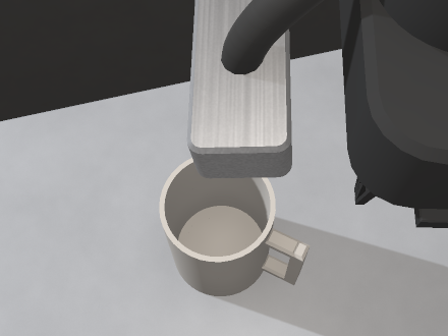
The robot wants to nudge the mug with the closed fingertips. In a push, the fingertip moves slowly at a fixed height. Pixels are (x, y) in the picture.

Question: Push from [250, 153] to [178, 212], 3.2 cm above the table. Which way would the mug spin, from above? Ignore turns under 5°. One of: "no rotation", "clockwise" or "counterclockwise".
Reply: counterclockwise
